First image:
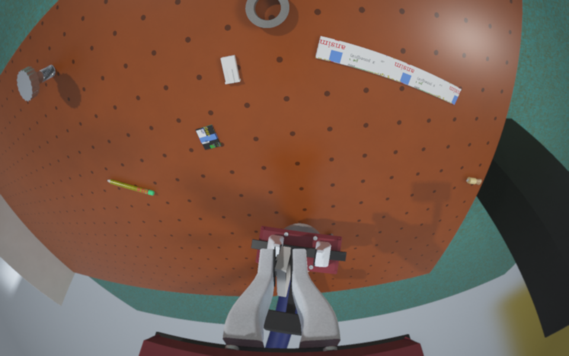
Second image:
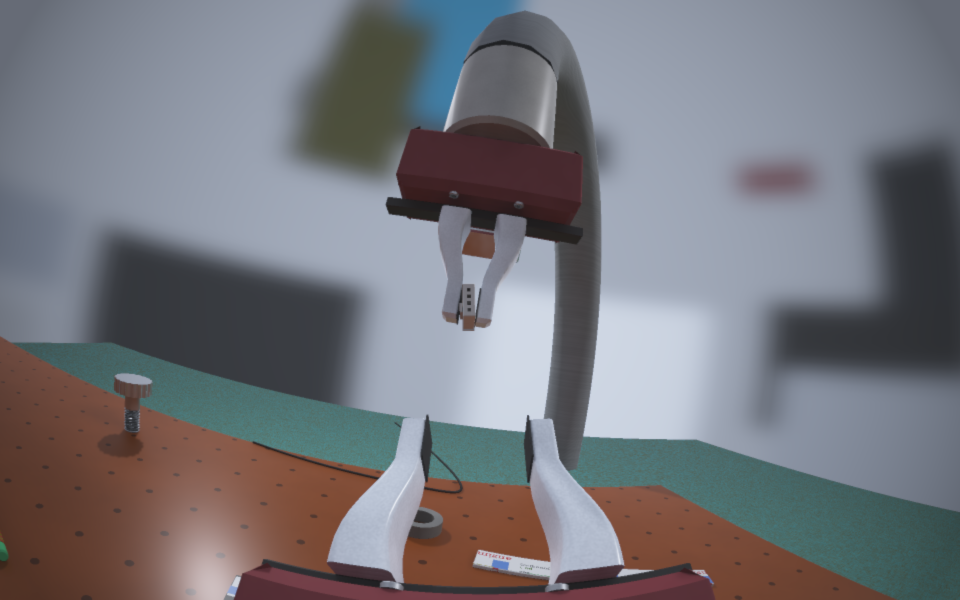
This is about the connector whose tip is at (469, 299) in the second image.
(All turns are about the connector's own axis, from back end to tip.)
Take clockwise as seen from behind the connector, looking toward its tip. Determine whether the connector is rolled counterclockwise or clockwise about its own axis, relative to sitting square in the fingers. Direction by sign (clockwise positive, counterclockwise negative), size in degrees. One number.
11

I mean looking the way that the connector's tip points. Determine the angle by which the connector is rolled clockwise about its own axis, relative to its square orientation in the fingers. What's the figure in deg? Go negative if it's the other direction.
11

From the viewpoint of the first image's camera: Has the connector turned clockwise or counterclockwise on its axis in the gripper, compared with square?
Clockwise
